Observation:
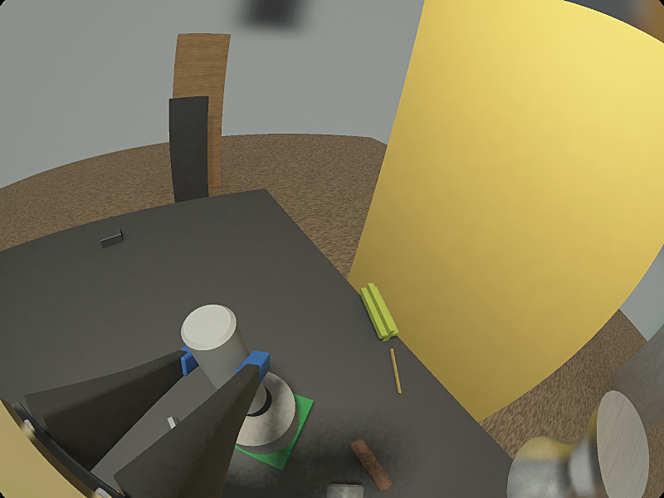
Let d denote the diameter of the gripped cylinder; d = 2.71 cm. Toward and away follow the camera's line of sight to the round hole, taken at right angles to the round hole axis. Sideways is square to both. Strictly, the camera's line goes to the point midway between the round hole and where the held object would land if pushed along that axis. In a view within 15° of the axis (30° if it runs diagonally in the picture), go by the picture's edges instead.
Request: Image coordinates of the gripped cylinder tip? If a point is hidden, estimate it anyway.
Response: x=247, y=397

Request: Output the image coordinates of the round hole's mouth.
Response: x=253, y=399

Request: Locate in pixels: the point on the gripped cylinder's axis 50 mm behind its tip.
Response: x=224, y=358

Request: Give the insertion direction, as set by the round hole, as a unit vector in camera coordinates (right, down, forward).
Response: [-0.01, 0.83, 0.55]

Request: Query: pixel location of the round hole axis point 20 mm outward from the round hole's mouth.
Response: x=246, y=388

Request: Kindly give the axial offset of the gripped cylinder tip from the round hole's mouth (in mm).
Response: 16.3 mm

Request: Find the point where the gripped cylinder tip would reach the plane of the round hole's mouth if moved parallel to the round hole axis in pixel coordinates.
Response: x=253, y=406

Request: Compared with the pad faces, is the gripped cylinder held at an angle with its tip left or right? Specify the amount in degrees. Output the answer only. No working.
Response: 0.0°

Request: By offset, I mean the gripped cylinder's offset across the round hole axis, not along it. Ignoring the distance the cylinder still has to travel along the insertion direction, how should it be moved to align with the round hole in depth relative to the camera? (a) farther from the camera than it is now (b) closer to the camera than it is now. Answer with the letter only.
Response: a

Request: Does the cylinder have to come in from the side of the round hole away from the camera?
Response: No
